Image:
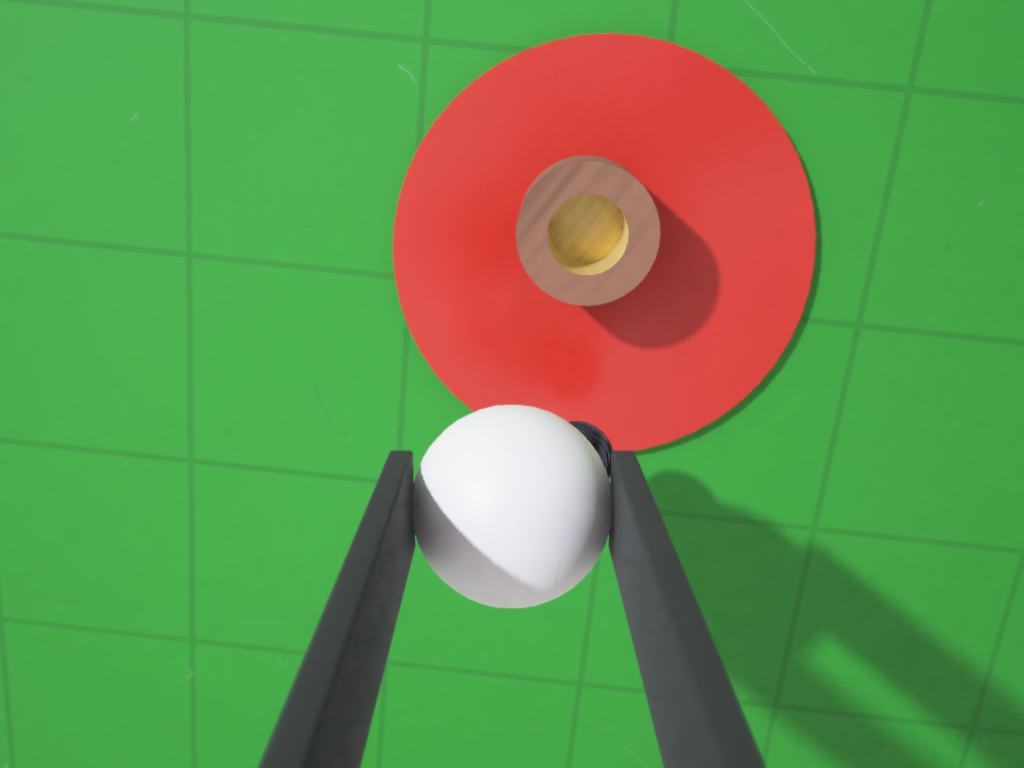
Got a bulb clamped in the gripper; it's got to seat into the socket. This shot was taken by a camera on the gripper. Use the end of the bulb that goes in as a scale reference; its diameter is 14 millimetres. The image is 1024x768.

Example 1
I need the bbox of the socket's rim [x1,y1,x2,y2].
[547, 193, 628, 275]
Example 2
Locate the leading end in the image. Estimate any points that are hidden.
(579, 456)
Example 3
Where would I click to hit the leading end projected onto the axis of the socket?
(589, 241)
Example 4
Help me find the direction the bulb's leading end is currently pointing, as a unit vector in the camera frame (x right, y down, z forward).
[0.39, -0.16, 0.91]
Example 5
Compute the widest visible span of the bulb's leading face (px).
73 px
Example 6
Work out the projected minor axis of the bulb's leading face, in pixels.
66 px
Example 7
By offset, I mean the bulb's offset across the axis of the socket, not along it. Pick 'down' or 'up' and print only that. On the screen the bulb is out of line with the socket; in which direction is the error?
down
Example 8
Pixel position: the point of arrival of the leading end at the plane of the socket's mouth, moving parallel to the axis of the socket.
(578, 441)
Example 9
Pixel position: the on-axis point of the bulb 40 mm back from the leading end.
(489, 520)
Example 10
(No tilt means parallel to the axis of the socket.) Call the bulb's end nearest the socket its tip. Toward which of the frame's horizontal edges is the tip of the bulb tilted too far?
Toward the bottom edge
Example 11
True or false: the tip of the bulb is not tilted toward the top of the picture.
True
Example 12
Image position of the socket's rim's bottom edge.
(586, 275)
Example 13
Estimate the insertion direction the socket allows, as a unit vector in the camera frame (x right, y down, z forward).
[0.05, -0.30, 0.95]
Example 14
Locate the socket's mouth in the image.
(587, 235)
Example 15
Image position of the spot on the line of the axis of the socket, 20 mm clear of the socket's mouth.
(591, 252)
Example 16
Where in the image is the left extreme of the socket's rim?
(547, 234)
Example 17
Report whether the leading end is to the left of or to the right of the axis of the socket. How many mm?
left, 0.7 mm
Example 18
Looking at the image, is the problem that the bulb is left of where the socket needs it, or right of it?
It's left of it.
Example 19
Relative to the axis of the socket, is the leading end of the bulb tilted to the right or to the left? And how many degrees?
right, 20°
